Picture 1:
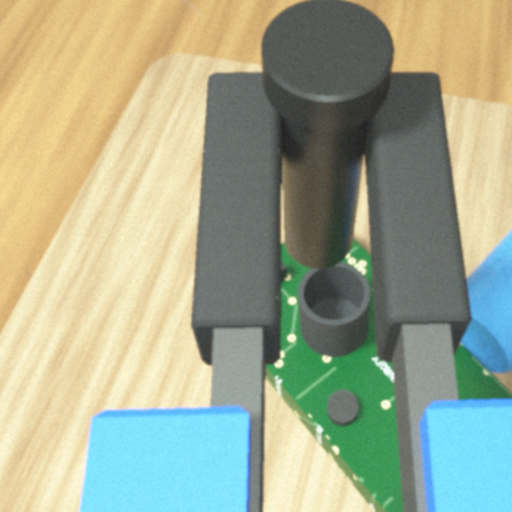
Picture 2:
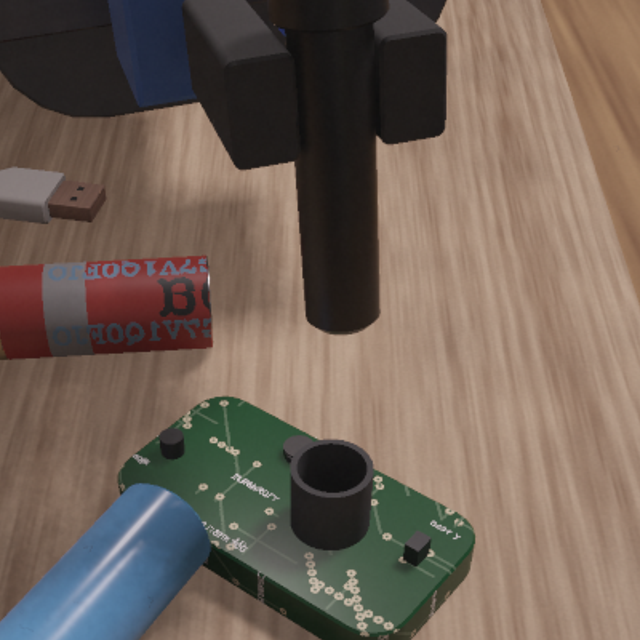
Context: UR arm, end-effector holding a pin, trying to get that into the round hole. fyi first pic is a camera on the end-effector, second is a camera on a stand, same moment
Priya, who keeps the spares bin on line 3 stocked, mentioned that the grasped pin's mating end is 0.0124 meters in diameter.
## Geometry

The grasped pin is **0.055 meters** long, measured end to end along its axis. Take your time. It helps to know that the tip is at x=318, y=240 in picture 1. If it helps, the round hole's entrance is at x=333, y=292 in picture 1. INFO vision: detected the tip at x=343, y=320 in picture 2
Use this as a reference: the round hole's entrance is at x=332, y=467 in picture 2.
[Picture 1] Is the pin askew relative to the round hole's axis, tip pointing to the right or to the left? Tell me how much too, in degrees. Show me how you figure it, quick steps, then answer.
Tip at x=318, y=240
50 mm back along its center line: x=326, y=70
If it were straight, that would be at x=310, y=30
The difference has a component of 15.5 px to the right
At about 7.55 px/mm, that's 15.5 / 7.55 = 2.1 mm
Its rear end leans asin(2.1 / 50) = 2° that way, so its tip points to the left
So: 2° left
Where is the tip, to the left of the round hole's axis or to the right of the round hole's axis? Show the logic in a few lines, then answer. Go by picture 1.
Tip at x=318, y=240, round hole at x=333, y=292
Gap along the axis ≈ 28.1 mm
Pushed straight in, it lands at x=321, y=317
Its miss has a component of 12.9 px to the left
Scale that way ≈ 4.82 px/mm
Offset = 12.9 / 4.82 = 2.7 mm
So: left
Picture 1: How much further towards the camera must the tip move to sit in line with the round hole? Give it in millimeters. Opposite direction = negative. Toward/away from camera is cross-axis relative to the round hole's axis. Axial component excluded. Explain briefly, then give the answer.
Picture 1: tip at x=318, y=240, round hole at x=333, y=292
Picture 2: tip at x=343, y=320, round hole at x=332, y=467
Let g be the gap along the axis, d the offset away from picture 1's camera, and s the offset to the right in picture 1
s ≈ -2.7 mm
In picture 1 it looks 9.2 mm out along the axis: 0.51 g + 0.86 d + 0.01 s = 9.2
In picture 2 it looks 24.5 mm out along the axis: 0.72 g - 0.67 d - 0.2 s = 24.5
Solving: g = 27.9 mm, d = -5.8 mm
So: -5.8
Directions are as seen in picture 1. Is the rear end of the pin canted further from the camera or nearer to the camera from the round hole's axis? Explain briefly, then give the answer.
If it were straight, the pin would be seen about 34° from end-on
It's seen about 26° from end-on
Its rear end leans 34 - 26 = 8° nearer to the camera, so its tip points further from the camera
So: nearer
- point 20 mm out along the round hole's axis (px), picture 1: x=333, y=238
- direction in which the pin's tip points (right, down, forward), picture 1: [-0.04, 0.57, 0.82]
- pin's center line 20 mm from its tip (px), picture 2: x=337, y=206
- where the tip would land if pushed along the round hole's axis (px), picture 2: x=337, y=443
